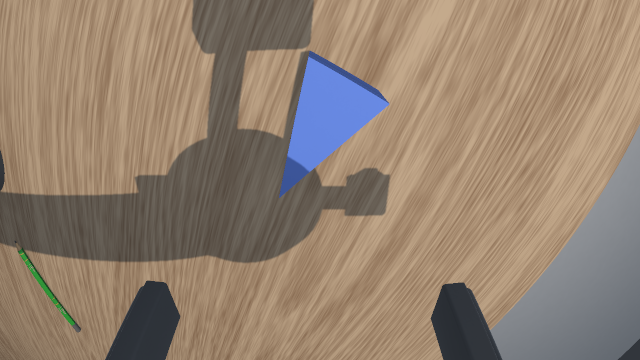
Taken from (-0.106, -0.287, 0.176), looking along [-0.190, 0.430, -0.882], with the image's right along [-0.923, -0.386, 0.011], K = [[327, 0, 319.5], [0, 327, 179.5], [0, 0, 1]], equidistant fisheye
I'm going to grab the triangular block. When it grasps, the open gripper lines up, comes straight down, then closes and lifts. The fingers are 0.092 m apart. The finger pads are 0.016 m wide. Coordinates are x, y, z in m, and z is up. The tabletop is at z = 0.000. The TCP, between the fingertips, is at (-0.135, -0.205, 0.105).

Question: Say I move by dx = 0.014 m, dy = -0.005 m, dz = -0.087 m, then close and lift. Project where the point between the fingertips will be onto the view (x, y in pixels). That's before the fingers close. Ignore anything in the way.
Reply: (287, 167)

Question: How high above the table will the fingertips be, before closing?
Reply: 0.017 m

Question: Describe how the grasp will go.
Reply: It's held firmly, and lifts cleanly.
